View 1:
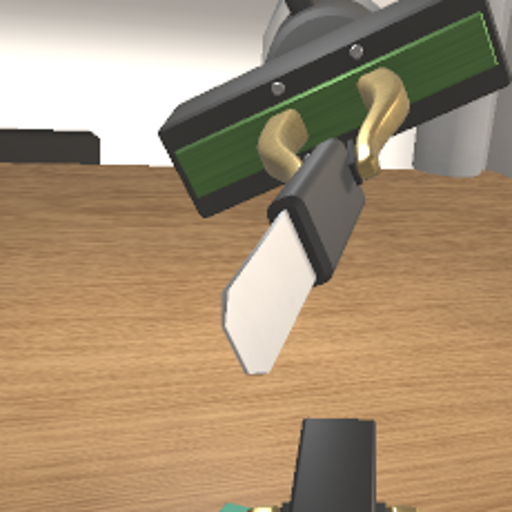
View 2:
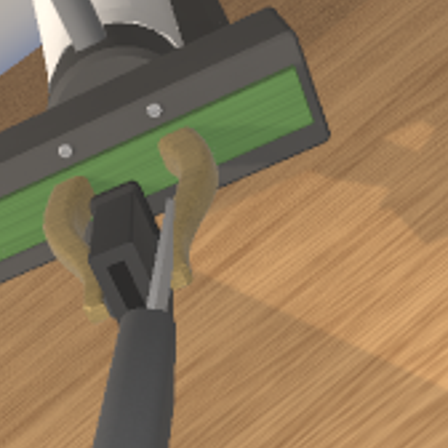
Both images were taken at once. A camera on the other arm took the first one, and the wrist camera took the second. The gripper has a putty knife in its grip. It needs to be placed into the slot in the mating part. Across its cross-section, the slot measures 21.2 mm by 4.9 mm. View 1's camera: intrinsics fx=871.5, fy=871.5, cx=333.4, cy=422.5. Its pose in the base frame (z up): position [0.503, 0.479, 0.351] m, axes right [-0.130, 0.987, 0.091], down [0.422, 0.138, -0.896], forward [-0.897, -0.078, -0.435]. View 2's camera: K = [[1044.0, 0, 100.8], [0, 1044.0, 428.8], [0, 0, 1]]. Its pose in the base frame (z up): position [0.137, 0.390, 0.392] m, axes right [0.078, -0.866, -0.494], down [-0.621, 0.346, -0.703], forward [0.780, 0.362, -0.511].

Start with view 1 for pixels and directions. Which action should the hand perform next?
Swing the putty knife's tail end 6 degrees left, pivoting on its tip. Turn it 23 degrees counterclockwise, as seen from its tail end. Shift the putty knife 22.6 mm right and 16.1 mm to the far side. Then slide it straight in.

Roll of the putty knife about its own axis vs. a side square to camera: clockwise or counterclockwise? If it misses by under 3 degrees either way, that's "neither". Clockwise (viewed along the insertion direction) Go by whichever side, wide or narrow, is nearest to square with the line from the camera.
counterclockwise
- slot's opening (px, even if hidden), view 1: (339, 489)
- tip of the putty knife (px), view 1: (235, 350)
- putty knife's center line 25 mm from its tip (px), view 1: (265, 300)
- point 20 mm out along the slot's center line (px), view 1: (343, 431)
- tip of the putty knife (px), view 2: (172, 221)
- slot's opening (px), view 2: (131, 298)
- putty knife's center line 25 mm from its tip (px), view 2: (164, 269)
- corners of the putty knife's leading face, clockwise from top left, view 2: (171, 201), (174, 201), (173, 241), (170, 241)
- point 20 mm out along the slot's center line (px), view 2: (130, 333)
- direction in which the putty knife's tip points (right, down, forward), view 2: [0.13, -0.57, 0.81]
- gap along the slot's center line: 13.9 mm
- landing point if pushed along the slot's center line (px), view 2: (171, 201)
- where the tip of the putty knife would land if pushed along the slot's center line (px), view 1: (223, 386)
